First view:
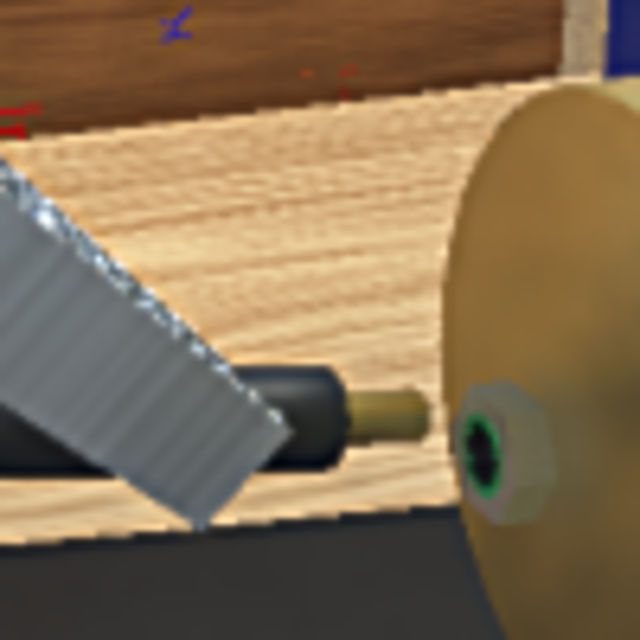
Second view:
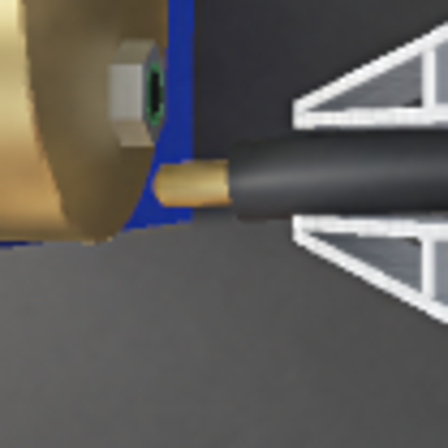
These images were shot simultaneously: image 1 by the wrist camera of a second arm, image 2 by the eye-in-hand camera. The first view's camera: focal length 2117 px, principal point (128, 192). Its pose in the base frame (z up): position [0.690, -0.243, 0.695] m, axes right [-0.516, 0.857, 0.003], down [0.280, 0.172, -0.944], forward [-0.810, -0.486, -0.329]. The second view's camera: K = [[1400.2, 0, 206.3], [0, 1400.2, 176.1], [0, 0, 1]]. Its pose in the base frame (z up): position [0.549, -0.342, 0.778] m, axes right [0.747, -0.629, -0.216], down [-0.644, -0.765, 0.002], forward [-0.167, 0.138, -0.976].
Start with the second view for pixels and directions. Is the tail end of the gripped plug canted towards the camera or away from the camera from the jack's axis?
towards
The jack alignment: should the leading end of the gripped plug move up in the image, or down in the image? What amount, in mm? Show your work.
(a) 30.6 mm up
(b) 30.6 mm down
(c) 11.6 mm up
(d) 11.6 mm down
Tip at (159, 186), jack at (154, 93)
Gap along the axis ≈ 0.5 mm
Pushed straight in, it lands at (155, 186)
Its miss has a component of 92.3 px down in the image
Scale that way ≈ 7.96 px/mm
Offset = 92.3 / 7.96 = 11.6 mm
Answer: c
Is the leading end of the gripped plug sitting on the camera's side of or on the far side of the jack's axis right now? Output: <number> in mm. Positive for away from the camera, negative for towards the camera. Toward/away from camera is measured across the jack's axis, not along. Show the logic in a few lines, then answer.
The second view: tip at (159, 186), jack at (154, 93)
The first view: tip at (422, 416), jack at (482, 455)
Let g be the gap along the axis, d the offset away from the second view's camera, and s the offset downward in the second view
s ≈ 11.6 mm
In the second view it looks 0.6 mm out along the axis: 0.97 g + 0.25 d - 0.01 s = 0.6
In the first view it looks -4.6 mm across the axis (down is positive): 0.89 d - 0.47 s = -4.6
Solving: g = 0.5 mm, d = 1.0 mm
Answer: 1.0
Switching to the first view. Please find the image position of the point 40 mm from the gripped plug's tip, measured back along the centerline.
(41, 423)
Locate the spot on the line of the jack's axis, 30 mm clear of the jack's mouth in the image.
(176, 502)
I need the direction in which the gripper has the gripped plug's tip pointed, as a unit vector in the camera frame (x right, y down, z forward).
[0.91, 0.03, 0.41]
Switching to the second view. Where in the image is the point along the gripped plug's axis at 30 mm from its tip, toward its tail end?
(392, 171)
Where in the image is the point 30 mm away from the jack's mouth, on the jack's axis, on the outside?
(395, 93)
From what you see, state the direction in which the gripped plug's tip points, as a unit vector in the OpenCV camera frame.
[-0.93, 0.06, 0.37]
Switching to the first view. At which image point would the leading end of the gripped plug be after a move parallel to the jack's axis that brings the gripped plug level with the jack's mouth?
(427, 416)
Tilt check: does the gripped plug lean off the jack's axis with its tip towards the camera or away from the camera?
away
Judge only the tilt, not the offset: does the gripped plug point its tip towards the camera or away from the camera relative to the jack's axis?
away
